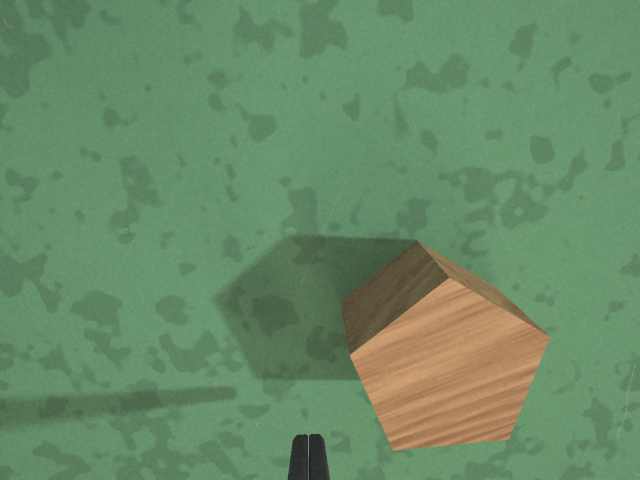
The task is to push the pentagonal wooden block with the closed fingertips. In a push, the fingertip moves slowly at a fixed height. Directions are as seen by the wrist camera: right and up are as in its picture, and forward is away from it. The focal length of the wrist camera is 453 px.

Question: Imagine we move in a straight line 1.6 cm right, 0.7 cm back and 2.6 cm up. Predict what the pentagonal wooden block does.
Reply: It slides, and turns clockwise by about 20° (seen from above).

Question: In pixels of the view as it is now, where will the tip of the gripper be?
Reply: (373, 346)

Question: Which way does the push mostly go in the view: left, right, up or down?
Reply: up

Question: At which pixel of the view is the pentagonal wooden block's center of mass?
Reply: (432, 343)

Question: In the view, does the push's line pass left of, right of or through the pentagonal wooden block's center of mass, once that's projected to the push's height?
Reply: Left of it

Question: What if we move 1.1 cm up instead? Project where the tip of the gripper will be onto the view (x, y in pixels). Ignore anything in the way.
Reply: (308, 395)

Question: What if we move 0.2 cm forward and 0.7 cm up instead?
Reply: (308, 408)

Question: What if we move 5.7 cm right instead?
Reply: (523, 439)
